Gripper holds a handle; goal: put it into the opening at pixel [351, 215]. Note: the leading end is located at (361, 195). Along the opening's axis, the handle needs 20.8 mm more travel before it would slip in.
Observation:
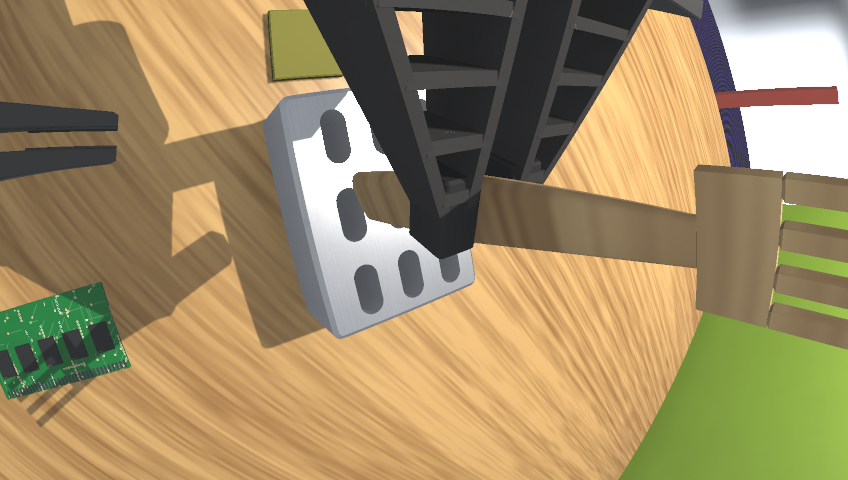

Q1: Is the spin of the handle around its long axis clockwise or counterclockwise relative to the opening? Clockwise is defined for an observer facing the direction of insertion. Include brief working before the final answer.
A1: Across its leading end, its midline runs from (355, 181) to (367, 208)
Matched to the opening, that would run from (358, 180) to (364, 209)
So it's rolled about 13° counterclockwise
Final answer: counterclockwise
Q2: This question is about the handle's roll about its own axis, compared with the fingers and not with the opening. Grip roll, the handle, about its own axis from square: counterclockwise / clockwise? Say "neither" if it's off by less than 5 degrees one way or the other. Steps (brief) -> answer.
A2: Across its leading end, its midline runs from (355, 181) to (367, 208)
Square in the fingers, that would run from (358, 180) to (364, 209)
So it's rolled about 13° counterclockwise
Final answer: counterclockwise
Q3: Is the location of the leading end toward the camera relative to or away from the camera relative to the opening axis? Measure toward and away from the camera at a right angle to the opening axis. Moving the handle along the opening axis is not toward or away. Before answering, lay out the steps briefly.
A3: Leading end at (361, 195), opening at (351, 215)
Gap along the axis ≈ 20.8 mm
Pushed straight in, it lands at (338, 196)
Its miss has a component of 14.3 px toward the camera
Scale that way ≈ 2.64 px/mm
Offset = 14.3 / 2.64 = 5.4 mm
Final answer: toward
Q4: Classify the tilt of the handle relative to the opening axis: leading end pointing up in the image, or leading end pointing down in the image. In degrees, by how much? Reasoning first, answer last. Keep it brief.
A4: Leading end at (361, 195)
50 mm back along its center line: (467, 208)
If it were straight, that would be at (465, 193)
The difference has a component of 14.1 px down in the image
At about 5.25 px/mm, that's 14.1 / 5.25 = 2.7 mm
Its rear end leans asin(2.7 / 50) = 3° that way, so its leading end points up in the image
Final answer: up, 3 degrees
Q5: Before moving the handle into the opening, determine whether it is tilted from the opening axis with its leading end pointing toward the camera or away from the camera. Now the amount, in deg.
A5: toward, 1 degree
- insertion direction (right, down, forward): [-0.53, -0.09, 0.84]
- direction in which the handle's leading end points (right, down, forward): [-0.54, -0.15, 0.83]
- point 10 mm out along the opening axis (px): (362, 216)
